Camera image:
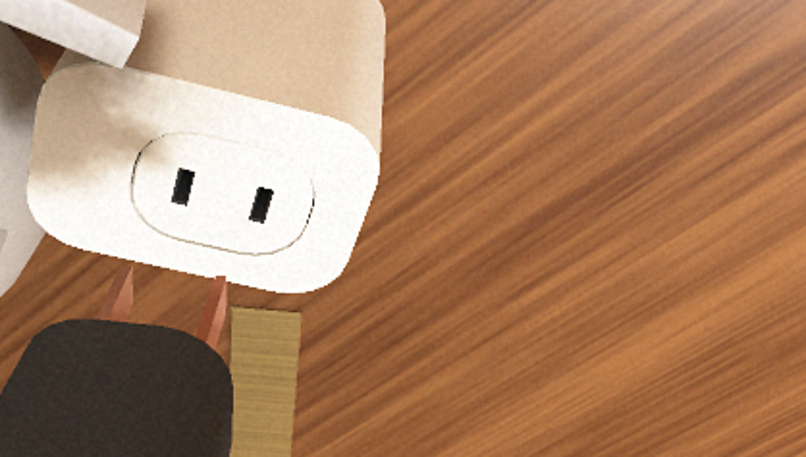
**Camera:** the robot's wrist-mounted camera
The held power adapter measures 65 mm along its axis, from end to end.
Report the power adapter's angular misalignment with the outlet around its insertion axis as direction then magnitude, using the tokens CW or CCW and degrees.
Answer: CCW 11

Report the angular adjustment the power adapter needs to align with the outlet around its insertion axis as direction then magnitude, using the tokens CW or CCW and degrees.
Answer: CW 11

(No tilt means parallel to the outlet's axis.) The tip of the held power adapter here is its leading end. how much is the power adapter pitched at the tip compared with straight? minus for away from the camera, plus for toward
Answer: -5°

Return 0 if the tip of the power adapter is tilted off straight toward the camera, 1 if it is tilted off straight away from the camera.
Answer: 1

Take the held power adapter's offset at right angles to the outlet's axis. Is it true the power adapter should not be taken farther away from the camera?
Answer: No

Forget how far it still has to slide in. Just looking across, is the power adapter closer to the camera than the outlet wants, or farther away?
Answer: closer

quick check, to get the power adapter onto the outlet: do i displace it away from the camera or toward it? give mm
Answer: away from the camera, 3.3 mm

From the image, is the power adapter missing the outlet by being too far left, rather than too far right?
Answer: Yes

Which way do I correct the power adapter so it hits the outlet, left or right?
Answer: right

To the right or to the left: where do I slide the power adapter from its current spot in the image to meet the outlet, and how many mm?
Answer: To the right, 3.0 mm

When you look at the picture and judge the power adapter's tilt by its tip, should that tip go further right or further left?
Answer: The tip should go further left.

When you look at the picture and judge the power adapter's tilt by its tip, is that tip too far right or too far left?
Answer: The tip is too far right.
